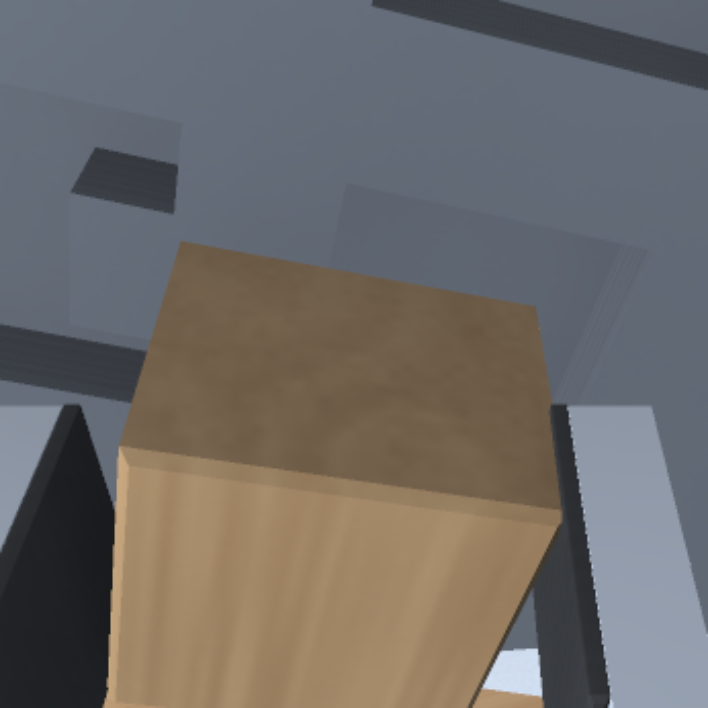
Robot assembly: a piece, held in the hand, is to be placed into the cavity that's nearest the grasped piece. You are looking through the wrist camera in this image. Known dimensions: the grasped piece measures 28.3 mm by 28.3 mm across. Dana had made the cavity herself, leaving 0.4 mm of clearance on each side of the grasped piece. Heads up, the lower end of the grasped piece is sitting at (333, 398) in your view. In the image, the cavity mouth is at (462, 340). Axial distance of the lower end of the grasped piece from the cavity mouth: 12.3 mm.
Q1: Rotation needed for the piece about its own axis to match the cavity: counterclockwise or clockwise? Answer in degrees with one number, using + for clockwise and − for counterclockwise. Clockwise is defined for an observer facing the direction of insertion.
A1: 0
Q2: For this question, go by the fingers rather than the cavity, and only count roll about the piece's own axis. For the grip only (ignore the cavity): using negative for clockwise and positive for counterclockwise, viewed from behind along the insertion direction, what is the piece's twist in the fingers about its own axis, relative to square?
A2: -14°
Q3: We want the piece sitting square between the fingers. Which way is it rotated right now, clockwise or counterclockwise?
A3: Right now it's rotated clockwise, by 14°.
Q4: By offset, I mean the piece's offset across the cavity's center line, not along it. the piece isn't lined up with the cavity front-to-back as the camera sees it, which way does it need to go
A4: back, away from the camera
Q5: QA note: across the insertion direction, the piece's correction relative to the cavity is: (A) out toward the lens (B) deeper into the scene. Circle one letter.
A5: B
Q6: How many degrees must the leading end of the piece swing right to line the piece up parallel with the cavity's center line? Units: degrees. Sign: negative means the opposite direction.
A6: +2
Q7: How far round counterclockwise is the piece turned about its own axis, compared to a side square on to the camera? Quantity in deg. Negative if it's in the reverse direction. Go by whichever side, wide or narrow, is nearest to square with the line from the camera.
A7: -7
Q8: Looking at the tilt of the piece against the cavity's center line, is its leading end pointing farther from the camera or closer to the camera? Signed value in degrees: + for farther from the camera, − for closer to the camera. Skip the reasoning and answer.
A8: 0
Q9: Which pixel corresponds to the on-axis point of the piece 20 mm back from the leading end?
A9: (319, 582)
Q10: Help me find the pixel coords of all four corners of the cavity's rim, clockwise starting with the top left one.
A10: (346, 183), (654, 251), (554, 464), (296, 417)
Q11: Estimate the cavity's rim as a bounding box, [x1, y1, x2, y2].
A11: [296, 183, 654, 464]
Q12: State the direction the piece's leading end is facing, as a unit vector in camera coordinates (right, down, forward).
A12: [-0.03, -0.66, 0.75]
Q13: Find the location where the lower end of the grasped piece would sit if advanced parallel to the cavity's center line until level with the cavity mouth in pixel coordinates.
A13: (343, 314)
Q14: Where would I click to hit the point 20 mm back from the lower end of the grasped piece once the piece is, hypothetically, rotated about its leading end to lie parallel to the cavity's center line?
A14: (311, 581)
